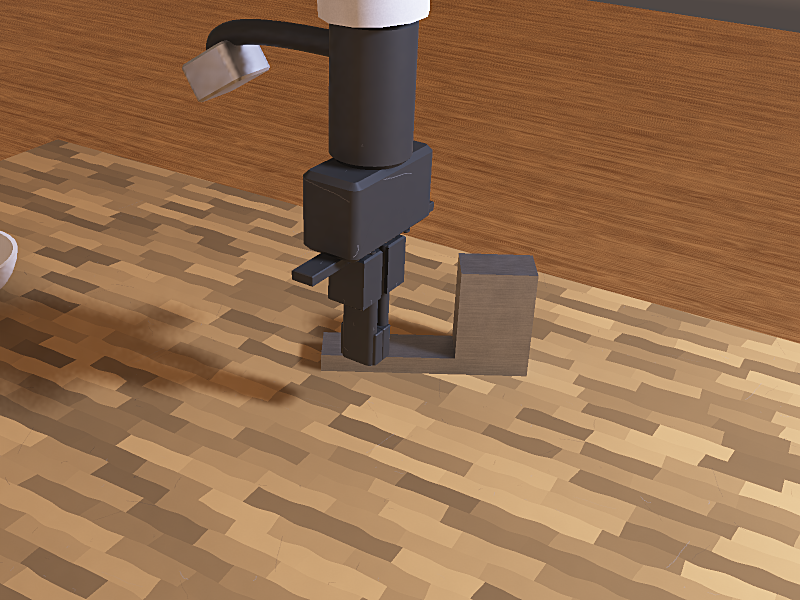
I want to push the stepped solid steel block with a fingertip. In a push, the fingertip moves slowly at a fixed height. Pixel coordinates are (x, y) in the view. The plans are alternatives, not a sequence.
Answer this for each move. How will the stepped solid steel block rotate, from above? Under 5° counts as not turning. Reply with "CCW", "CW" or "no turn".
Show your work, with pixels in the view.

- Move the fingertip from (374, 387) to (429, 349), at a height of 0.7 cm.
Center of mass: (468, 324)
Looking along the push, its line passes 2.2 cm left of the center of mass.
Pushing on the left turns it clockwise.
Answer: CW

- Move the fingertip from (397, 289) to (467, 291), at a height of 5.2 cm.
Center of mass: (468, 324)
Looking along the push, its line passes 0.3 cm left of the center of mass.
That leaves almost no lever to turn it.
Answer: no turn

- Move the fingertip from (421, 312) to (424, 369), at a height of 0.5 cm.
Center of mass: (468, 324)
Looking along the push, its line passes 2.8 cm right of the center of mass.
Pushing on the right turns it counterclockwise.
Answer: CCW
